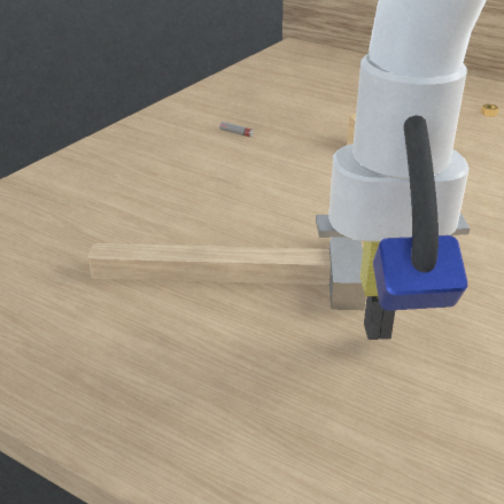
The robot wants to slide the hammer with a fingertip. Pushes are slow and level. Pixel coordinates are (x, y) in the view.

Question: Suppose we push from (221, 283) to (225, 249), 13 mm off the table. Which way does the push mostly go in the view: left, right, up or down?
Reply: up

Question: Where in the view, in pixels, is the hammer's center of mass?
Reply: (330, 266)

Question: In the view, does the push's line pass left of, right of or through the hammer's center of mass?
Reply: Left of it

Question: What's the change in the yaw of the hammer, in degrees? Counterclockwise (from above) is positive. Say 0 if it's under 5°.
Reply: -23
